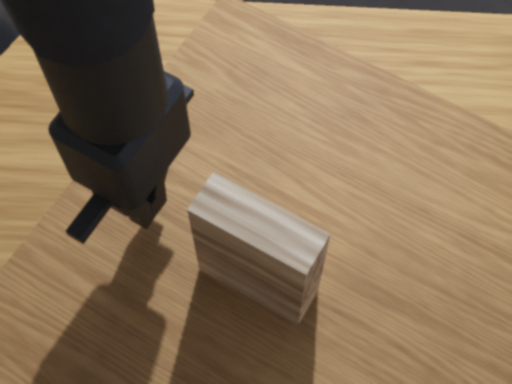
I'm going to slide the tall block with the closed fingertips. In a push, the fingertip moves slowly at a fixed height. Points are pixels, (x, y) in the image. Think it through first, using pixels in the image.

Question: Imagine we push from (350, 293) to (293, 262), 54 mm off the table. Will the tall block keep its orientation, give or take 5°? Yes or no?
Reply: Center of mass: (258, 253)
The line of the push goes through the center of mass.
That leaves almost no lever to turn it.
Answer: Yes
